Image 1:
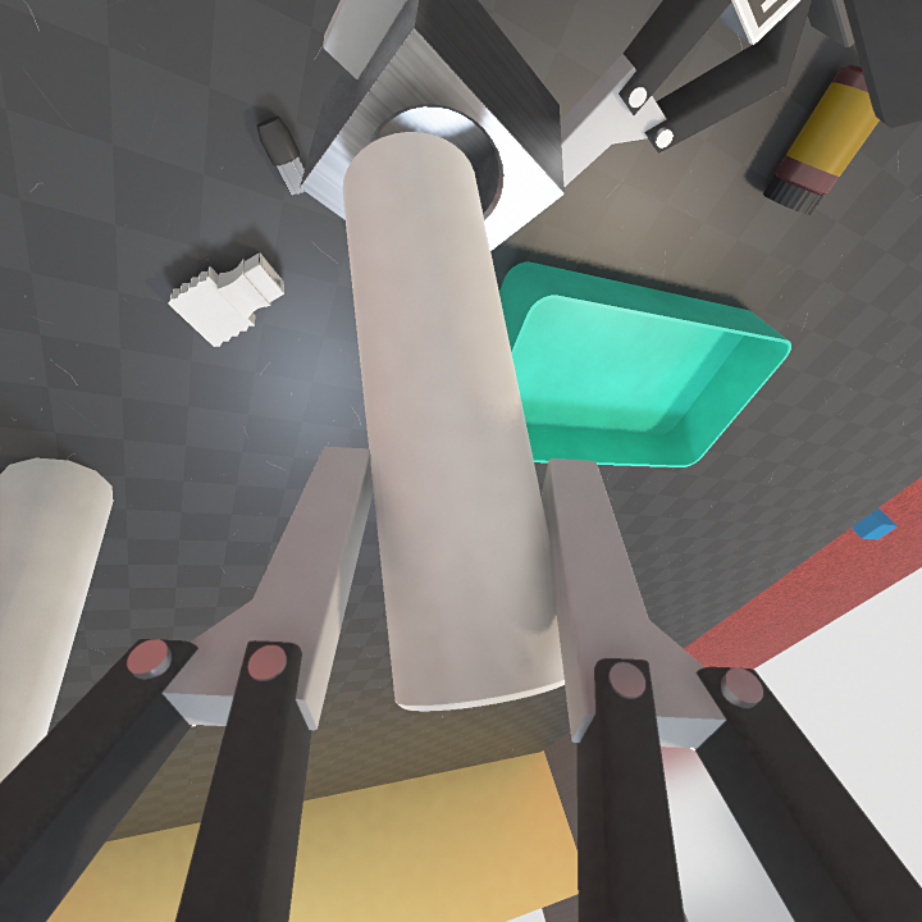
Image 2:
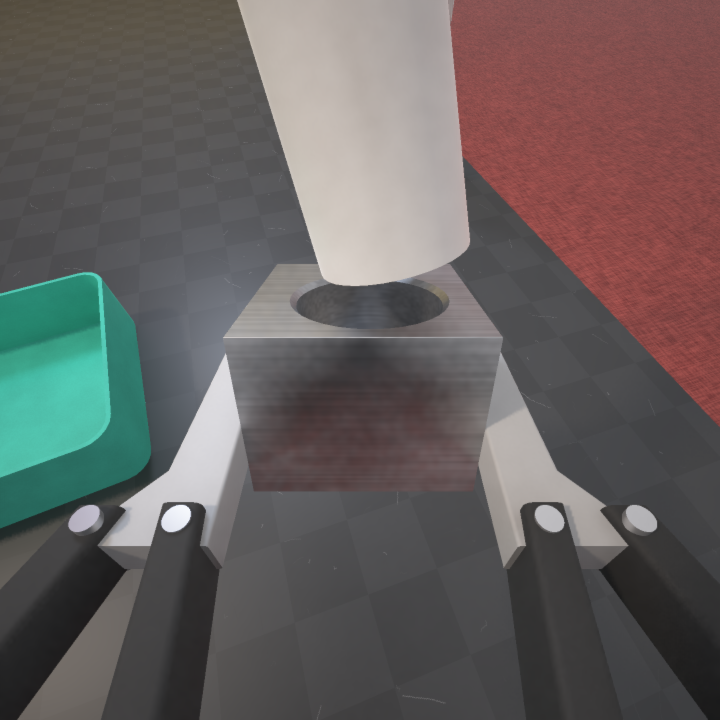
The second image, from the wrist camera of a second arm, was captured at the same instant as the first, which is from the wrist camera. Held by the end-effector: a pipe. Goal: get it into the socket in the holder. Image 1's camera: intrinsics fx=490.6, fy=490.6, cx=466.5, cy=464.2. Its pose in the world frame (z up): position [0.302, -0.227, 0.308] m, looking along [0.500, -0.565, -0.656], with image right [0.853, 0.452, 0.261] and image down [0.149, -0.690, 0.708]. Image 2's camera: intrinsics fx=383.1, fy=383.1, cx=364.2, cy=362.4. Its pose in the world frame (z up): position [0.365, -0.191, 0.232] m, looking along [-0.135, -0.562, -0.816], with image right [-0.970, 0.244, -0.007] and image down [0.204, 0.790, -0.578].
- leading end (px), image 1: (410, 194)
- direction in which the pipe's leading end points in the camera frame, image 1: [-0.15, -0.94, 0.29]

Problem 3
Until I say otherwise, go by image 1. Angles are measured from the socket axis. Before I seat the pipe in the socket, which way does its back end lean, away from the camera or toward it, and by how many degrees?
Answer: Away from the camera, by 5.3 degrees.

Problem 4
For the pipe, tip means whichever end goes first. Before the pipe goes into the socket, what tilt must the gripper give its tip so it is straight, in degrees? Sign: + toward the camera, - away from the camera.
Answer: -5.3°
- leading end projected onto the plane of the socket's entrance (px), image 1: (413, 170)
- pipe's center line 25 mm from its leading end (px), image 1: (423, 278)
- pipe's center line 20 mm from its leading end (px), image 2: (373, 156)

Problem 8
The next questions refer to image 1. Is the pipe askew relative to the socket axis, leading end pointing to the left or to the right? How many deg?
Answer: 12.6 deg left

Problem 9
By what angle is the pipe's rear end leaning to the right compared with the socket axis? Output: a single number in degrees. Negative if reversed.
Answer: 12.6

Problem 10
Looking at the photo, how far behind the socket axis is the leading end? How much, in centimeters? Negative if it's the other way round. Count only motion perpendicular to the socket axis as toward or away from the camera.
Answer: -0.1

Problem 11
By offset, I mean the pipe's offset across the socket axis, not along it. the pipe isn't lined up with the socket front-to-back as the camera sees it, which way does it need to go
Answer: back, away from the camera
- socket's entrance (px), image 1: (434, 179)
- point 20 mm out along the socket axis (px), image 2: (370, 203)
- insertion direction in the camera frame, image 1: [0.04, -0.91, 0.42]
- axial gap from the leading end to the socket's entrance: 0.9 cm
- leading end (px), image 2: (393, 254)
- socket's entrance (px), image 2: (369, 296)
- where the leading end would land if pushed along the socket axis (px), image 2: (391, 293)
